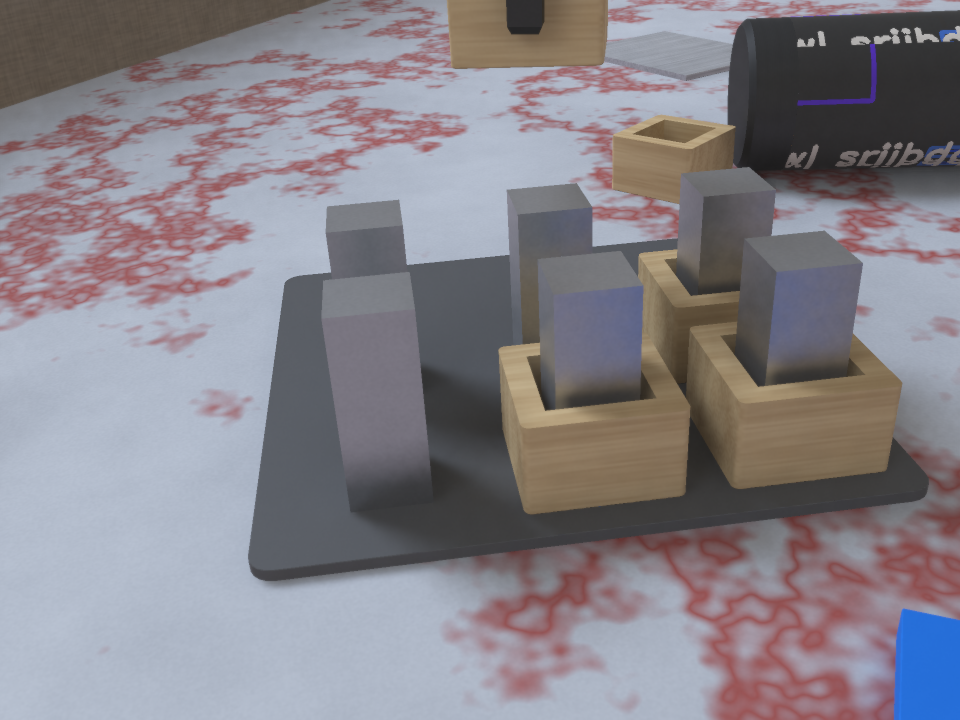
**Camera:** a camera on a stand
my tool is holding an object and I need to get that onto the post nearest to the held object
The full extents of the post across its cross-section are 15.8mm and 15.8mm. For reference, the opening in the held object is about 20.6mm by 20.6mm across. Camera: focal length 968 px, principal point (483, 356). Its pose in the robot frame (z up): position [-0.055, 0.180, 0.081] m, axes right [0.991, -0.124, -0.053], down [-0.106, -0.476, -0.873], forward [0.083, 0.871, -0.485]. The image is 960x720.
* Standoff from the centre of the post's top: 28.1 mm
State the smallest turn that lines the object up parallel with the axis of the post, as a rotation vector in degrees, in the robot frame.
[0, 0, 0]
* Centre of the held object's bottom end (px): (533, 51)
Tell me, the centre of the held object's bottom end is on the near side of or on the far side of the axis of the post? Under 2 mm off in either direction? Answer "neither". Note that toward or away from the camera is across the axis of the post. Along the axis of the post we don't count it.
Far side
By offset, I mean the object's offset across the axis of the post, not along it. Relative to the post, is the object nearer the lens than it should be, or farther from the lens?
Farther
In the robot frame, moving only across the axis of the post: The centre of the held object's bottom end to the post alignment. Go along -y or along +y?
-y
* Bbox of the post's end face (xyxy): [506, 183, 592, 214]
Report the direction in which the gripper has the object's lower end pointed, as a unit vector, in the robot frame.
[0.00, 0.00, -1.00]
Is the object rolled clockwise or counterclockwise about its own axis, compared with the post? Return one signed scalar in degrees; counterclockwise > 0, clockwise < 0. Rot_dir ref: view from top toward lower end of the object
-15
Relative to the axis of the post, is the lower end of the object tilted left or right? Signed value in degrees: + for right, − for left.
0
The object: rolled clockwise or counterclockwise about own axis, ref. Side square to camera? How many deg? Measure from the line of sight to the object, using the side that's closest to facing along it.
6 degrees clockwise
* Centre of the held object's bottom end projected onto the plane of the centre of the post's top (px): (536, 178)
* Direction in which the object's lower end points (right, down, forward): [0.05, 0.87, 0.48]
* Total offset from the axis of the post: 13.6 mm
